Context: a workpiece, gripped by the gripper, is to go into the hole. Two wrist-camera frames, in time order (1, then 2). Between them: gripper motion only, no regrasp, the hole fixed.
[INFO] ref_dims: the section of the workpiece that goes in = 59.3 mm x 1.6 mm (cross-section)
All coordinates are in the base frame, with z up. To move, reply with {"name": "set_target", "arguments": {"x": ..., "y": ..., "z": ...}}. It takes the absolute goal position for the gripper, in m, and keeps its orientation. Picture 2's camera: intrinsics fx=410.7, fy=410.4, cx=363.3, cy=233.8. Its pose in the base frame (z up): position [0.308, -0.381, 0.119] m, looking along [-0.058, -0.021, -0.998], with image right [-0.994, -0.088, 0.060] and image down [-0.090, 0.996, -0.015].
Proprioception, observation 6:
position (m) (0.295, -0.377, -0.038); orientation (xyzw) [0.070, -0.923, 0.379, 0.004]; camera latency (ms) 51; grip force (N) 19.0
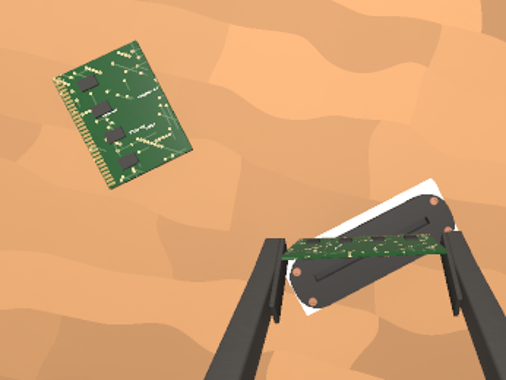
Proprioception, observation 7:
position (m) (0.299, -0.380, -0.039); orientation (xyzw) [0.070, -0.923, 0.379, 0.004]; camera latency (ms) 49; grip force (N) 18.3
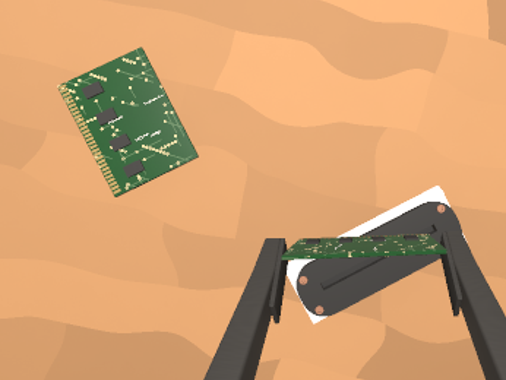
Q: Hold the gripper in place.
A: {"name": "set_target", "arguments": {"x": 0.299, "y": -0.380, "z": -0.039}}
